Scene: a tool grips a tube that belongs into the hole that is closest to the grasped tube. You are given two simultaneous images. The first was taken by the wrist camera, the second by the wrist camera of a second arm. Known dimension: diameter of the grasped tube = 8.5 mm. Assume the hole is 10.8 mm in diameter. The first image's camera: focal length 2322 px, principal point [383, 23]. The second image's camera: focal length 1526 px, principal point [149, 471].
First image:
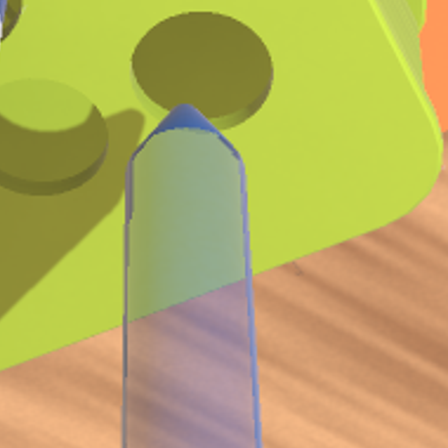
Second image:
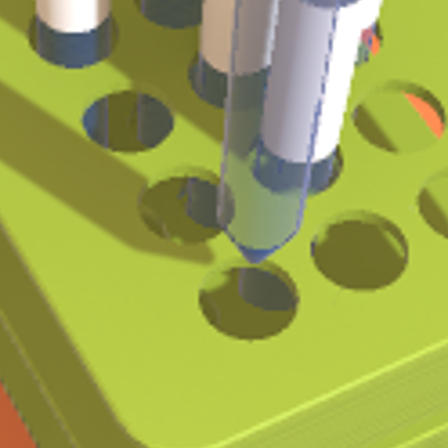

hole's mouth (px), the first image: [201, 73]
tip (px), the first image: [184, 115]
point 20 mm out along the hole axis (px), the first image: [193, 228]
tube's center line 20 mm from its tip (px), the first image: [188, 287]
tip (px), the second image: [254, 255]
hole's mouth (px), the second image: [248, 297]
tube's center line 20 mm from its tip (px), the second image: [269, 135]
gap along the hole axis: 6.2 mm
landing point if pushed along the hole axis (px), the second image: [249, 289]
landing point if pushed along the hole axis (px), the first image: [186, 71]
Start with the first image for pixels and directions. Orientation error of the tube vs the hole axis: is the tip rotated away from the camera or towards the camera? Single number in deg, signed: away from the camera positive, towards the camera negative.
-1
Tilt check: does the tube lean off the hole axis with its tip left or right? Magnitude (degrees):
3 degrees left
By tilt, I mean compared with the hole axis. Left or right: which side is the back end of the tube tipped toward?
Right
